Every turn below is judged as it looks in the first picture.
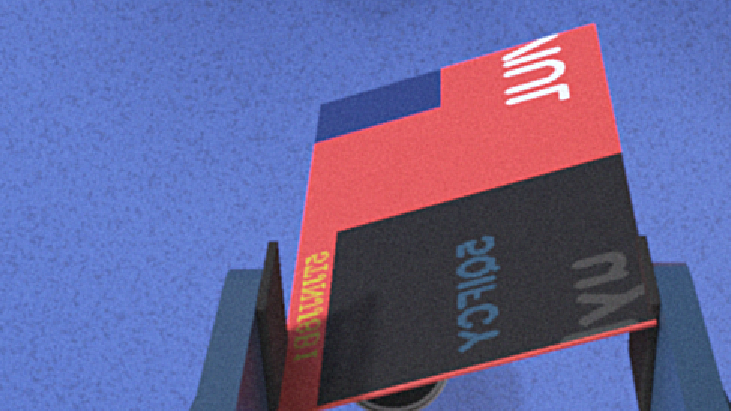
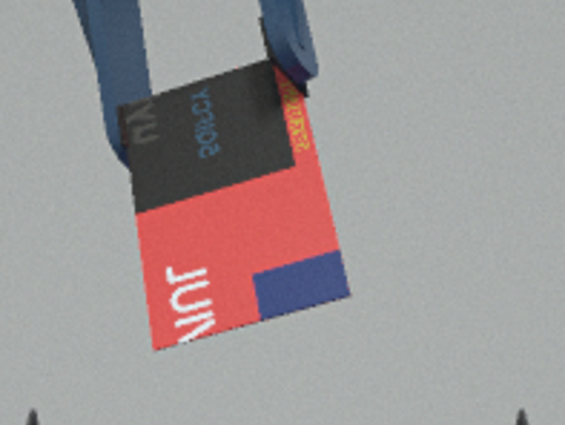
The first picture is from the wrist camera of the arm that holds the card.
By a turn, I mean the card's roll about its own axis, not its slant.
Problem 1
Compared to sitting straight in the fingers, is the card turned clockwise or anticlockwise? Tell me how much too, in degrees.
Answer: 17.7° anticlockwise
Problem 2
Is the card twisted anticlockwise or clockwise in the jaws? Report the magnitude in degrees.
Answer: 17.7° anticlockwise
